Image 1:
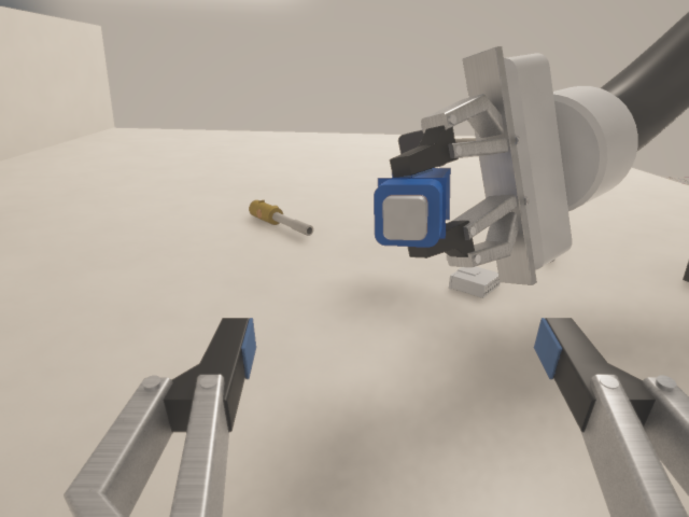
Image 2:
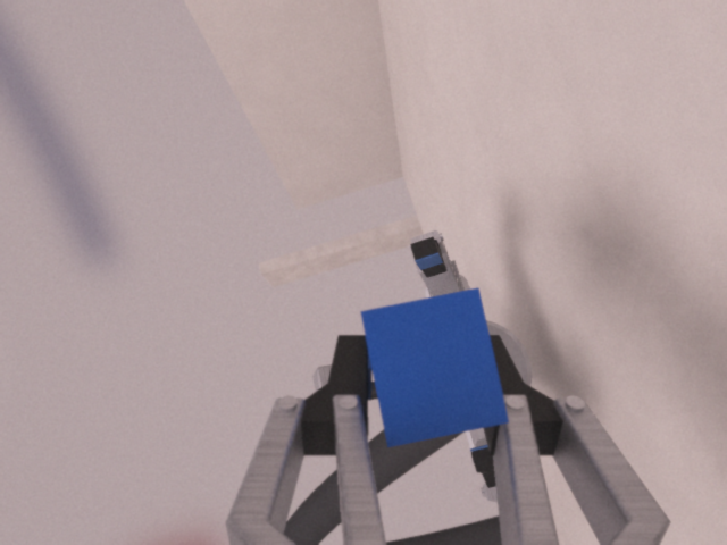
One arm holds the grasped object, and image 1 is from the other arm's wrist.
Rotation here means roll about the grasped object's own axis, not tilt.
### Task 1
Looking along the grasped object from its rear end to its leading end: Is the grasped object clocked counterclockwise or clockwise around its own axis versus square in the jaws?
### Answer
counterclockwise
